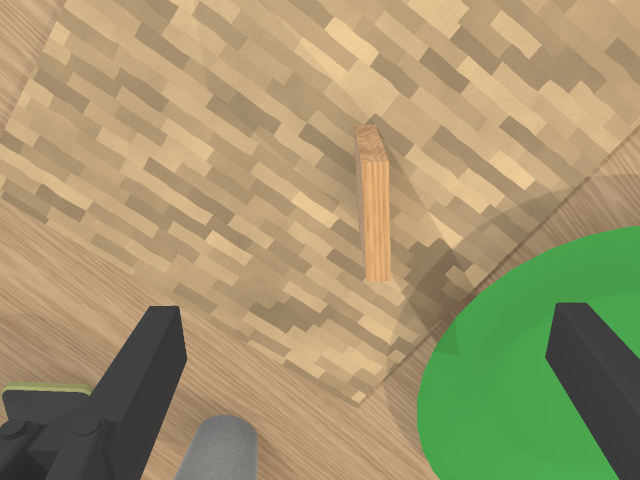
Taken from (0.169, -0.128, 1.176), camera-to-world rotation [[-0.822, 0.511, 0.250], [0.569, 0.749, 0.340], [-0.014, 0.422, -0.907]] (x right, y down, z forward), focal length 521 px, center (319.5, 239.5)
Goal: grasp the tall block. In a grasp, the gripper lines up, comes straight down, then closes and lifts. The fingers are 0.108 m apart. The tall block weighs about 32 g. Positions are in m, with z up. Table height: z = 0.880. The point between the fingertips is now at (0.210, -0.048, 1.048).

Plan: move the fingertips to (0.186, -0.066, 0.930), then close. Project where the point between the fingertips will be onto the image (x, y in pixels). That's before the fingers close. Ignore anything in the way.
(372, 138)

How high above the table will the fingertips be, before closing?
0.050 m

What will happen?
It's held firmly, and lifts cleanly.

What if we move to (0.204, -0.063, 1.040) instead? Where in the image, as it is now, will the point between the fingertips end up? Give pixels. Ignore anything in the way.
(354, 271)

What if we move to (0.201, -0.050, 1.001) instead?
(373, 242)

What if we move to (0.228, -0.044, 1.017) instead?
(323, 312)
